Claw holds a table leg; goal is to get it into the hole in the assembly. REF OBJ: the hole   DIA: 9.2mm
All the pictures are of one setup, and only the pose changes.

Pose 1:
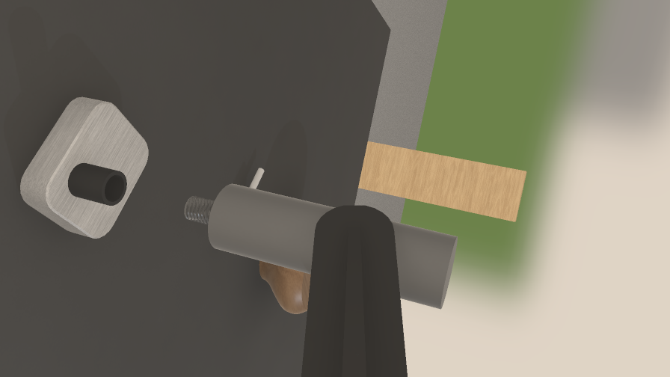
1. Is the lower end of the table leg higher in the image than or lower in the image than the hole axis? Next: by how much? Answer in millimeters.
0.0 mm
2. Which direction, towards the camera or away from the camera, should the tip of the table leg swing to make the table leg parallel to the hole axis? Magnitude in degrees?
0.0 degrees
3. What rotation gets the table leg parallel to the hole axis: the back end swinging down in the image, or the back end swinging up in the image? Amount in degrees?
0.0 degrees
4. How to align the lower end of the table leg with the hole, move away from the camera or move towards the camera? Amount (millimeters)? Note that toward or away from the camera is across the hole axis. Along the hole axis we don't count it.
0.0 mm
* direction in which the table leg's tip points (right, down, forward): [-0.93, -0.21, 0.29]

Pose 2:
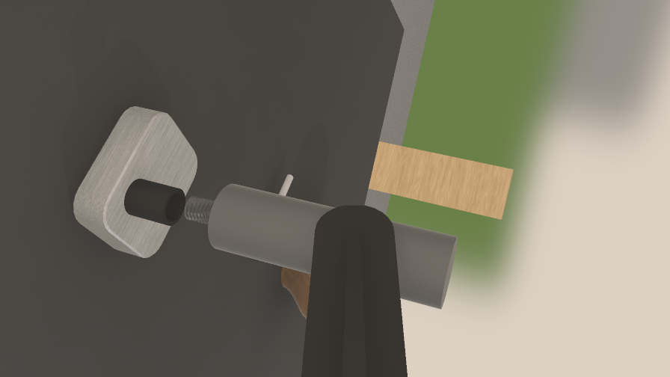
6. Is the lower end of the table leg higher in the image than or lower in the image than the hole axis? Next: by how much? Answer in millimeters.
1.2 mm higher
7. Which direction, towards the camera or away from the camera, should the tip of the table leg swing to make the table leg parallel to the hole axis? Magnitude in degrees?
2.1 degrees towards
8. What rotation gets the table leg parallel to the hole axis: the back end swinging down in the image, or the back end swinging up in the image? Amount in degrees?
0.7 degrees down
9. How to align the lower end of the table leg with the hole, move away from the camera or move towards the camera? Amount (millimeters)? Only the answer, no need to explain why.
5.2 mm towards
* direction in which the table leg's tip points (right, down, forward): [-0.93, -0.21, 0.29]

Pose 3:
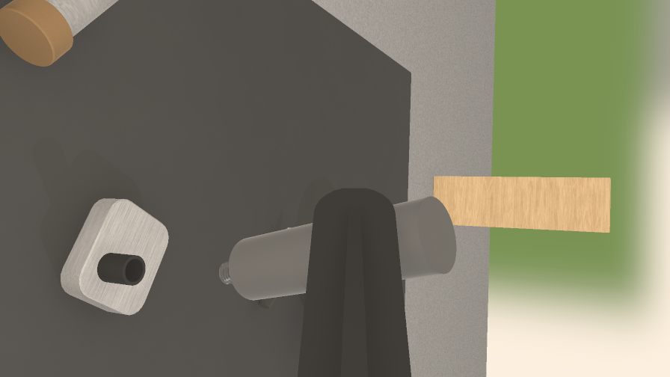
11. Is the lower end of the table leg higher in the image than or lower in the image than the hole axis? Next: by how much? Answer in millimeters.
2.8 mm higher
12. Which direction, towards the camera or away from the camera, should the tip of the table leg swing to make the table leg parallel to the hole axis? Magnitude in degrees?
13.6 degrees towards
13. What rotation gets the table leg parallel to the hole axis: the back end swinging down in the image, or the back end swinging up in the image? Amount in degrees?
10.8 degrees down
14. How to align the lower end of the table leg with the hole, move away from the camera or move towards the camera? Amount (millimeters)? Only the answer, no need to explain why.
5.4 mm away
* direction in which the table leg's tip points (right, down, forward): [-0.78, 0.21, 0.59]

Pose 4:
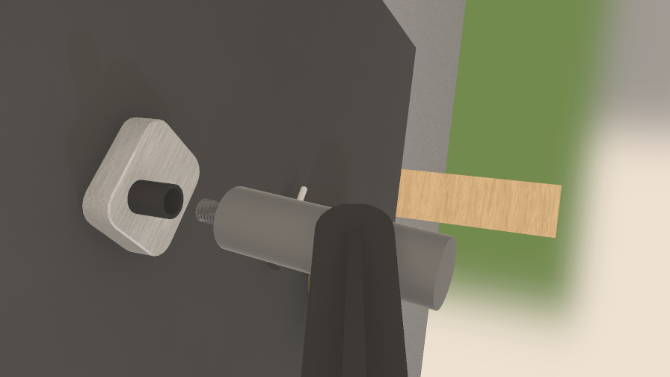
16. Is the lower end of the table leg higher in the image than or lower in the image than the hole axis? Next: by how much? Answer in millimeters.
1.2 mm lower
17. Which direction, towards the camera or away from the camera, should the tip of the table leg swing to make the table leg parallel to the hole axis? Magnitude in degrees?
4.0 degrees towards
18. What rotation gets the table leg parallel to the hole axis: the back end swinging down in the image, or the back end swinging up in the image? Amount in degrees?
5.0 degrees up
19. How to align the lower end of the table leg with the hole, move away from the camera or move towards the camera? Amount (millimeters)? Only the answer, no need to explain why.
1.1 mm towards
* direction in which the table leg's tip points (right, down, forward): [-0.89, -0.19, 0.42]

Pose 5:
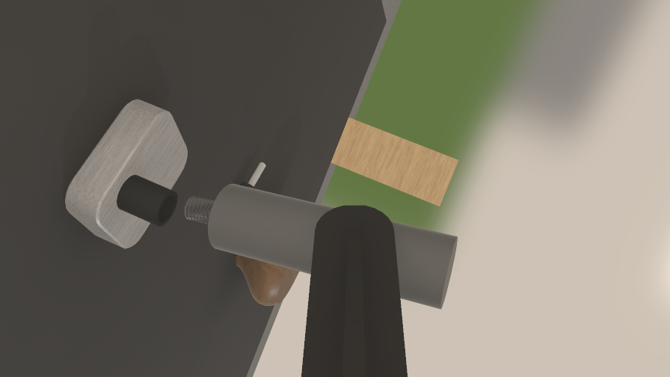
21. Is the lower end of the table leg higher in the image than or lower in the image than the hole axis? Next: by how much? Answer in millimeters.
3.3 mm higher
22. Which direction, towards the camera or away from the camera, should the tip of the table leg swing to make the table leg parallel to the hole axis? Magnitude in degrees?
10.5 degrees towards
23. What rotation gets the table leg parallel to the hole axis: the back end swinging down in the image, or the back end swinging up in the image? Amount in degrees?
8.0 degrees down
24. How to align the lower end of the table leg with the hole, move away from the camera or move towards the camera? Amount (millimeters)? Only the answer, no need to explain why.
2.7 mm towards
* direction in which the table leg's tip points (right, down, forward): [-0.93, -0.21, 0.29]

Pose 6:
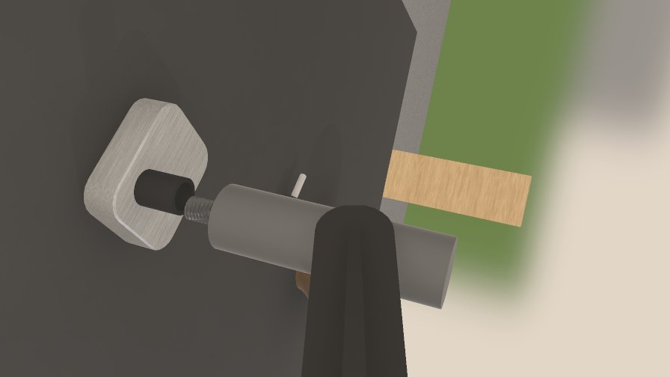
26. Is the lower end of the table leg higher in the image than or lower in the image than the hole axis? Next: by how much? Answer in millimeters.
2.7 mm lower
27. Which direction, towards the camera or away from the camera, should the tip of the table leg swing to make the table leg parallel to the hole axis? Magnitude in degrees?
0.0 degrees
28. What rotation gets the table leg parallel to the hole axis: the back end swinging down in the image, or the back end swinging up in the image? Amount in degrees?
0.0 degrees
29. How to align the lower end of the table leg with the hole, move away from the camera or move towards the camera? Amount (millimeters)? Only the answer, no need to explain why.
5.4 mm towards
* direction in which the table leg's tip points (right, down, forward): [-0.93, -0.21, 0.29]
